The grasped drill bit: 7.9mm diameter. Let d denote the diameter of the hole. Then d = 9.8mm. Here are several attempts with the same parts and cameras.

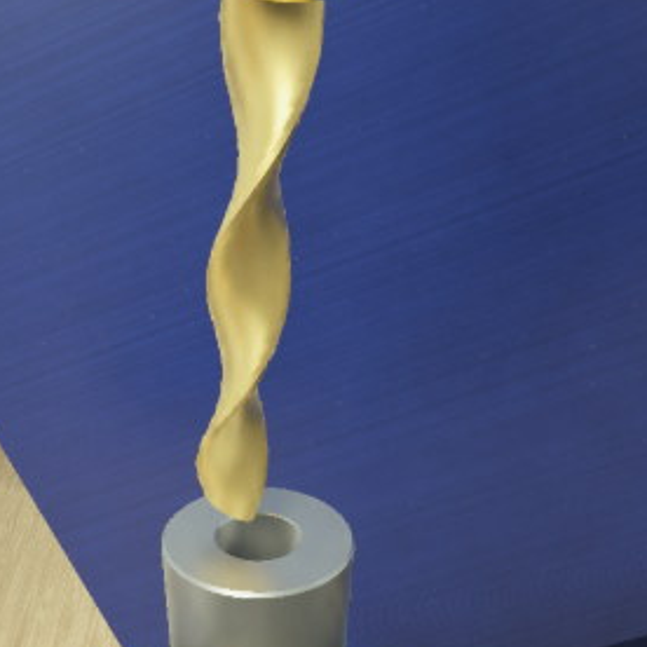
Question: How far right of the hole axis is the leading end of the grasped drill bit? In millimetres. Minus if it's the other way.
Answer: -3
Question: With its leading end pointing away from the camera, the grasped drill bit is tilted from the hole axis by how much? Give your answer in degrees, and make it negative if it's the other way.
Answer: 5
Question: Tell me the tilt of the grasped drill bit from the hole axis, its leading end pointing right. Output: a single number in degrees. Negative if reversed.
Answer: -5
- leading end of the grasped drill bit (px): [228, 503]

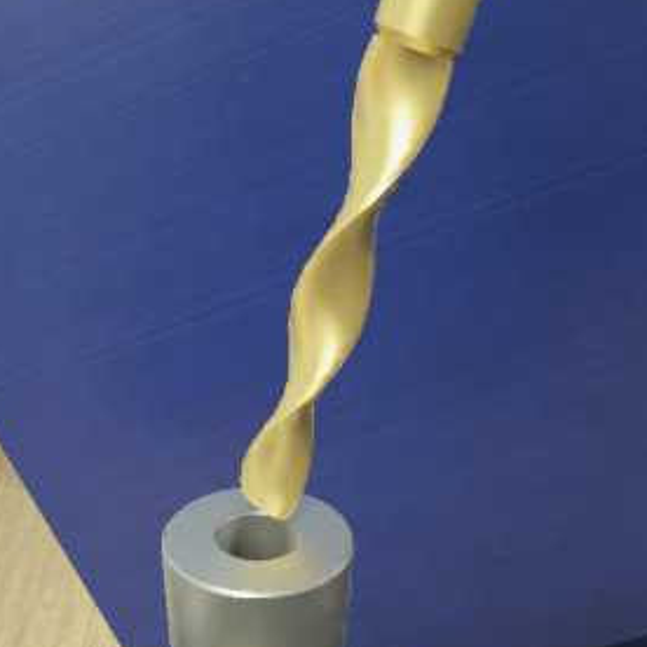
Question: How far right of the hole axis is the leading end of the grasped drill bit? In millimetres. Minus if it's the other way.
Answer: 1
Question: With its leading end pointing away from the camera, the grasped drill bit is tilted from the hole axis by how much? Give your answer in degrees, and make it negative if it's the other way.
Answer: -1
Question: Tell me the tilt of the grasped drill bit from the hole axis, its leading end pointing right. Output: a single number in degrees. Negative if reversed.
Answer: -16
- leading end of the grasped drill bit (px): [264, 502]

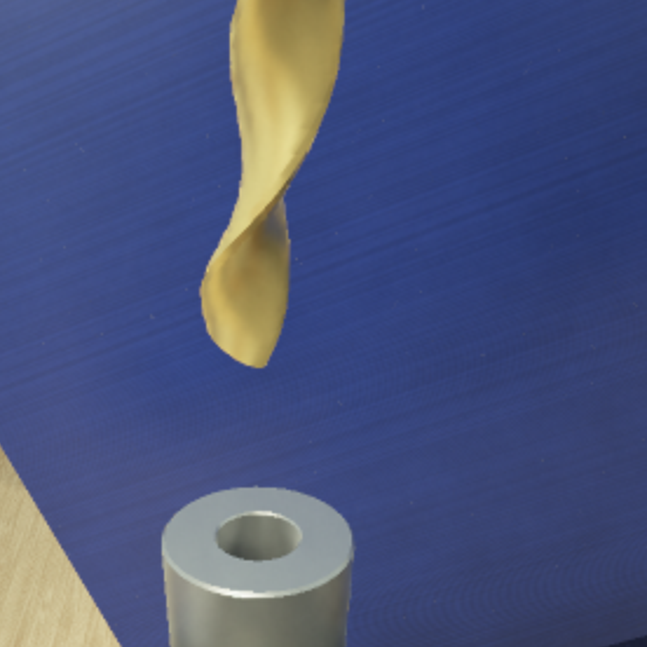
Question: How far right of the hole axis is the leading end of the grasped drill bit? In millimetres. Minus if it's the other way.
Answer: -2
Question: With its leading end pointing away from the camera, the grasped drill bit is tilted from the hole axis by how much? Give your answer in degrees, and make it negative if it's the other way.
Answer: 15
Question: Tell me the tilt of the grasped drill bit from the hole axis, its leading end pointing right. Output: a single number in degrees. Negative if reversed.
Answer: -9
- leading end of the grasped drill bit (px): [236, 343]

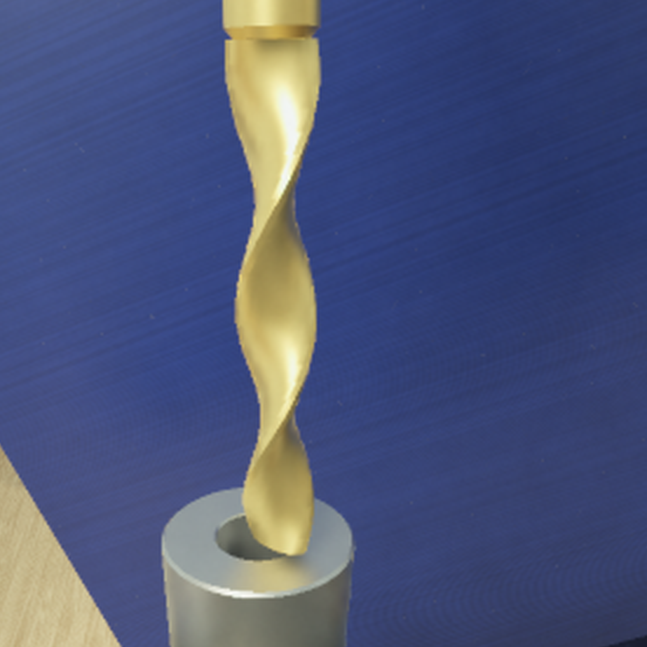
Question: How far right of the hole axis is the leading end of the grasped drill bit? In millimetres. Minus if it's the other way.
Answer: 2
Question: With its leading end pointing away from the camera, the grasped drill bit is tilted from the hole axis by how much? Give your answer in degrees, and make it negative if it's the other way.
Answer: -6
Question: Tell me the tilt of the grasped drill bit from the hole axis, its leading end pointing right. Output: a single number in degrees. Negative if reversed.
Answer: 2
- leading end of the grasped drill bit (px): [279, 542]
